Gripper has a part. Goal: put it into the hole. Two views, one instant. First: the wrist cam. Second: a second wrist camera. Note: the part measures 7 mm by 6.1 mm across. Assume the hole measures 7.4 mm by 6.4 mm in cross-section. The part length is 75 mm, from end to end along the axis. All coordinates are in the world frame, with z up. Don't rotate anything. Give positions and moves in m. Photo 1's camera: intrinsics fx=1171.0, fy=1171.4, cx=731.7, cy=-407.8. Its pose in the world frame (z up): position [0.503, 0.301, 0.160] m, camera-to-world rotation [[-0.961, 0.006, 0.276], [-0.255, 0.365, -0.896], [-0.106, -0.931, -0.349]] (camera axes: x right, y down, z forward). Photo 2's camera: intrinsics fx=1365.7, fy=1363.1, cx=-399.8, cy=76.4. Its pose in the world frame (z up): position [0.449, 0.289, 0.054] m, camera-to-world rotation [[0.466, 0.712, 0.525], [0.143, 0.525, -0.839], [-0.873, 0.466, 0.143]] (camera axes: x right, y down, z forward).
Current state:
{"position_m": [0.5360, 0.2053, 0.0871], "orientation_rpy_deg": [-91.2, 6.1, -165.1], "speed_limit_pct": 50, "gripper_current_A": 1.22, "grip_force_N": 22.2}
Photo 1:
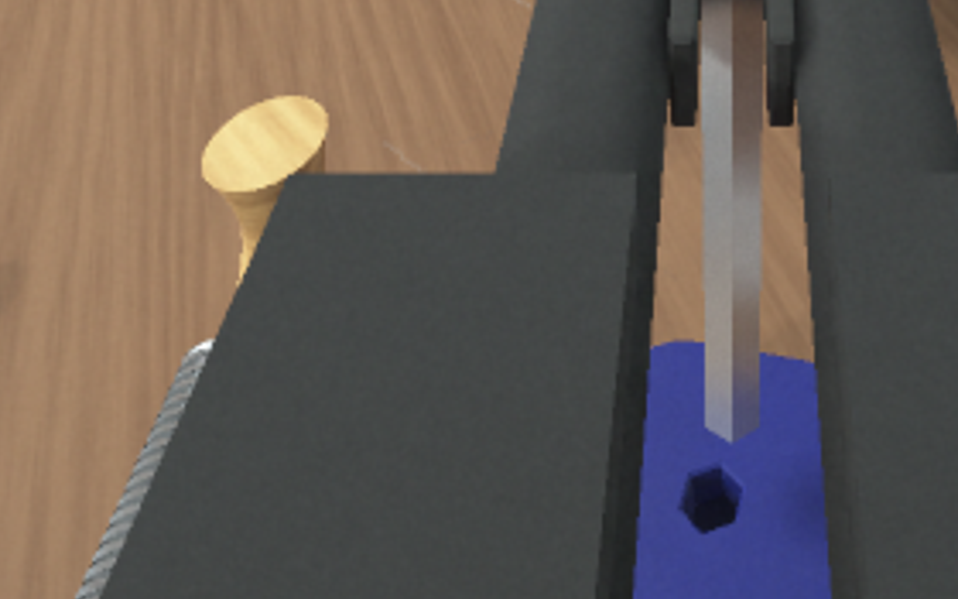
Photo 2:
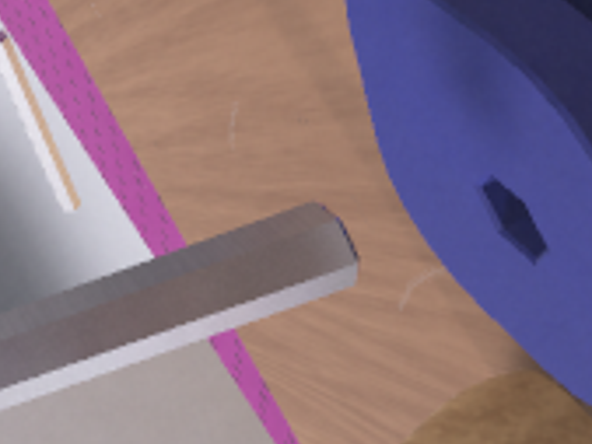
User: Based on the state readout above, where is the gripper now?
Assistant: [0.5360, 0.2053, 0.0871]
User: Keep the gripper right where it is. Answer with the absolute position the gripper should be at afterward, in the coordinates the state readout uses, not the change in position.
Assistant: [0.5360, 0.2053, 0.0871]
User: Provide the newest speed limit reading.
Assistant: 50%
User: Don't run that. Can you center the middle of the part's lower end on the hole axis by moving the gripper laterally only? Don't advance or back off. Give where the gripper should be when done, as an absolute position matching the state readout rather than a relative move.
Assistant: [0.5391, 0.2076, 0.0871]
